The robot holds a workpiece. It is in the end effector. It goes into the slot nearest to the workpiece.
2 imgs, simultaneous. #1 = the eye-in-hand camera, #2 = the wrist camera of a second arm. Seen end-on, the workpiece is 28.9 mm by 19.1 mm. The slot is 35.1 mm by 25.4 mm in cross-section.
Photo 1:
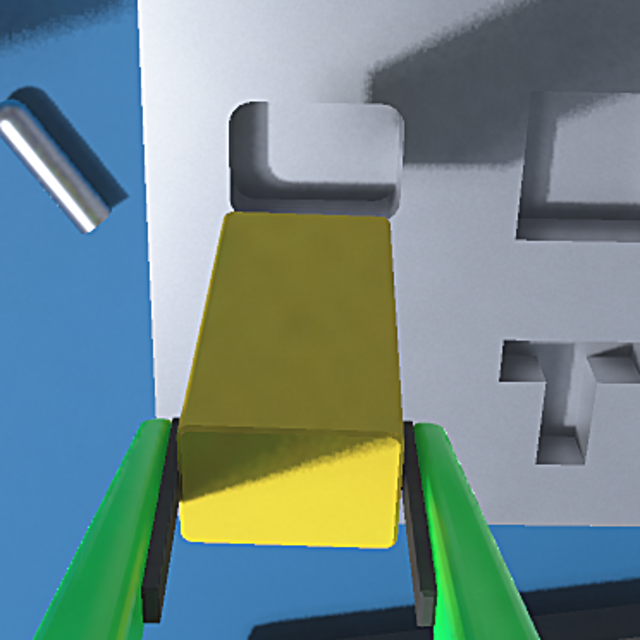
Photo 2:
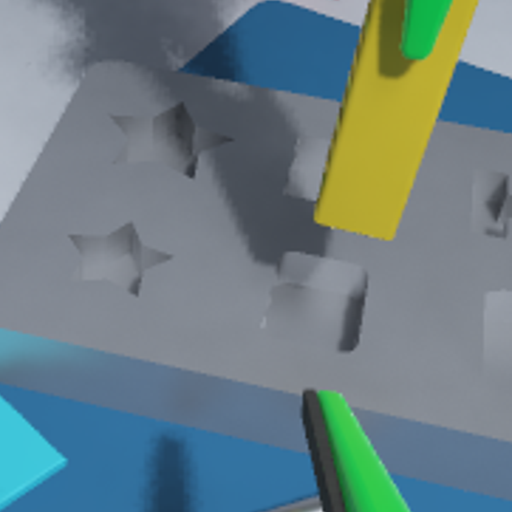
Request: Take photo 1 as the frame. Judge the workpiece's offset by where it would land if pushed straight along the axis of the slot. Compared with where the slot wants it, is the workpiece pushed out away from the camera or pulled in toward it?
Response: Pushed out
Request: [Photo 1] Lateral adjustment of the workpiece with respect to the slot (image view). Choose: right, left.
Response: Right
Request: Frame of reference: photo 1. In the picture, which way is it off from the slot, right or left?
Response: left
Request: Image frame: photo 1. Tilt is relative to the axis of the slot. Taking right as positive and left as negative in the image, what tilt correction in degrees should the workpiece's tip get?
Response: -2°
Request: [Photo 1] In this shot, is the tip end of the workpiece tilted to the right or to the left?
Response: It's tilted to the right.
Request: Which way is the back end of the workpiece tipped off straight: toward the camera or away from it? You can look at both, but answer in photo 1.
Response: The back end is tipped away from the camera.
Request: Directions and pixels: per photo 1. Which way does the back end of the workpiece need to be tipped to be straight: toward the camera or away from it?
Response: The back end needs to be tipped toward the camera.
